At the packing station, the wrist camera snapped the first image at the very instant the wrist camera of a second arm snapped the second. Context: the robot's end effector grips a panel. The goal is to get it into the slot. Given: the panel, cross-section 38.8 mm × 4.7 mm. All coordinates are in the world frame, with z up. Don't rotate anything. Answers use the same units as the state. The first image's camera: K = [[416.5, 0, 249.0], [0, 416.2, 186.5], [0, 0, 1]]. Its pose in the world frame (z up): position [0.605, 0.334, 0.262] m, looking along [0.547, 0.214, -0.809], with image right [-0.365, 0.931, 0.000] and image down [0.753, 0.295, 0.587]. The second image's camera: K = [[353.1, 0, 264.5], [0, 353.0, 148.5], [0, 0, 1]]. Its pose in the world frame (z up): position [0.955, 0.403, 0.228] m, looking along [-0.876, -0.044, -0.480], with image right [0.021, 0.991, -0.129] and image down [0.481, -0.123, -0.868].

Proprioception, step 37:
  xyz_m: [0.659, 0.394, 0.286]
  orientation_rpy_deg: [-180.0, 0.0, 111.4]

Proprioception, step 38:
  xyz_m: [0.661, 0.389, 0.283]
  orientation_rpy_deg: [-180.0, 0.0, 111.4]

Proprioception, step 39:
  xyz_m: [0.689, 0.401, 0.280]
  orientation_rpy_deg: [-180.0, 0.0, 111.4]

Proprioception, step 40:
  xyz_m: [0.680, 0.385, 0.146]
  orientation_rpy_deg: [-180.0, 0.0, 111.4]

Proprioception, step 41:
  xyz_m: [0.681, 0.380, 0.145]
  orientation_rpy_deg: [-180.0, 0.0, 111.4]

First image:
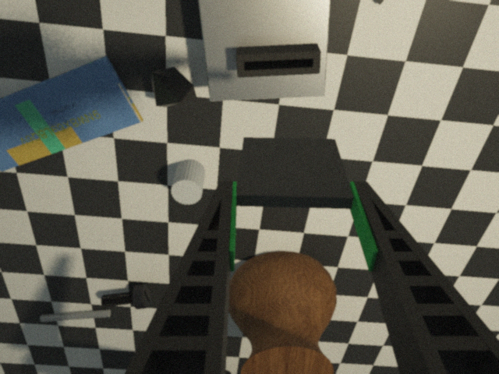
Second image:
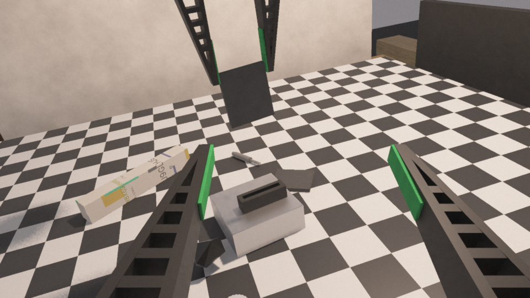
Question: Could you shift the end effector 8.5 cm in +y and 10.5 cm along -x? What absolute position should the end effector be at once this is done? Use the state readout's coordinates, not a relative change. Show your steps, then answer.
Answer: Now at [0.681, 0.380, 0.145]
Move by [-0.105, 0.085, 0.000]
x: 0.681 - 0.105 = 0.576
y: 0.380 + 0.085 = 0.465
z: 0.145 + 0.000 = 0.145
=> [0.576, 0.465, 0.145]

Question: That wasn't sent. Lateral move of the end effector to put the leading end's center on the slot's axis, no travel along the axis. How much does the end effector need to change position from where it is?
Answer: [-0.006, -0.003, 0.000]

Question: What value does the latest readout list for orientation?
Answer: [-180.0, 0.0, 111.4]

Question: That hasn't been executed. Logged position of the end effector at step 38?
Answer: [0.661, 0.389, 0.283]
